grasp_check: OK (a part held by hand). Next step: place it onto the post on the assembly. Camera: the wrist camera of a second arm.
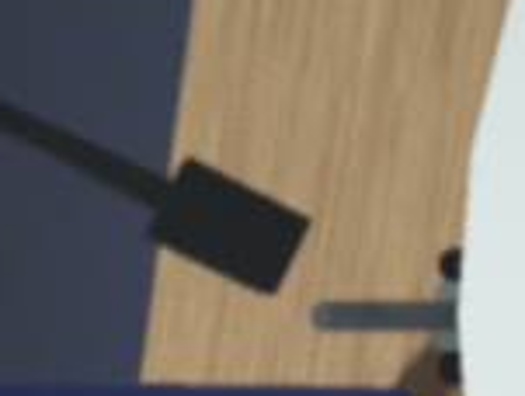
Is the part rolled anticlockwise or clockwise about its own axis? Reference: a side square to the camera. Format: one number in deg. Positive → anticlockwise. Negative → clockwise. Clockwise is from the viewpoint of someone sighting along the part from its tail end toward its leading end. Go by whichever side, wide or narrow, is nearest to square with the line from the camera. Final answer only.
5

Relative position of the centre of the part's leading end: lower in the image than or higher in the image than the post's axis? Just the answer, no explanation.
higher

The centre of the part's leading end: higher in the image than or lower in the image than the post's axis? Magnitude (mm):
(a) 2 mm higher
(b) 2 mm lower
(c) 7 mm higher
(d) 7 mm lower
c

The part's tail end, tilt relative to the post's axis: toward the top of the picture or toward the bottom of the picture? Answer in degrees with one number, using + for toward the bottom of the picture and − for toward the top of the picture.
-26

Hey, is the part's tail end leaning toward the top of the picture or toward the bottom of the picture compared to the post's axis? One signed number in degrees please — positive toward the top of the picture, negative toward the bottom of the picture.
26
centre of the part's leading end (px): [285, 258]
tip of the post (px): [315, 316]
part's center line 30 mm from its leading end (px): [59, 146]
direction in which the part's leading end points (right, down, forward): [0.84, 0.43, 0.32]
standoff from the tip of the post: 4 mm
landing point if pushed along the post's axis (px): [315, 258]
